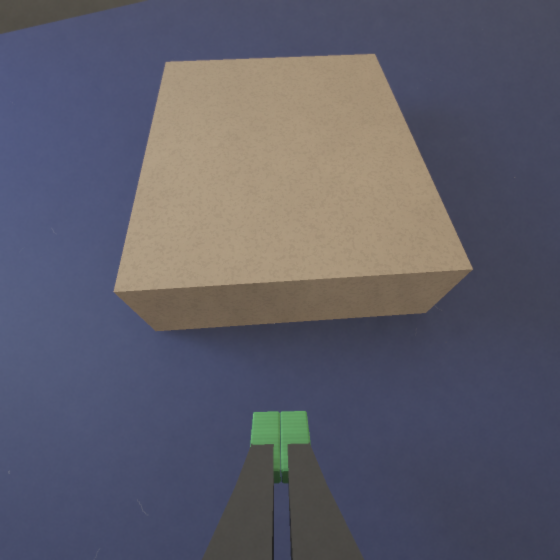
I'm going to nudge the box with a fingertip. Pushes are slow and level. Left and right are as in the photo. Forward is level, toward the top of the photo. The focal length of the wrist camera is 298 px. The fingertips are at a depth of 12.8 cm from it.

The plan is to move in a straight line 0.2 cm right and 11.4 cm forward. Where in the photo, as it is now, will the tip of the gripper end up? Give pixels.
(282, 214)

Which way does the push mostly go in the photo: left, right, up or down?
up

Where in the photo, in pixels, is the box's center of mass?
(280, 172)

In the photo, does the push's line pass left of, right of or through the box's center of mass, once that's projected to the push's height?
Through it

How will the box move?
It slides along with almost no turn.

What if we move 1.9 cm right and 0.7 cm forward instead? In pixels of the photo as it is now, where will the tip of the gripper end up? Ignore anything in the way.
(324, 399)

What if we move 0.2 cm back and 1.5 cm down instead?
(280, 424)

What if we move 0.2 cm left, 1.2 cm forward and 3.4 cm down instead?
(275, 399)

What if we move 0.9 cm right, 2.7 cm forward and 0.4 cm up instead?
(300, 351)

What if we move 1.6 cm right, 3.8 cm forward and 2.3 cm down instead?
(308, 345)

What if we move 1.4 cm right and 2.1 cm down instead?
(309, 420)

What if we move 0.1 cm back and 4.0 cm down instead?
(280, 426)
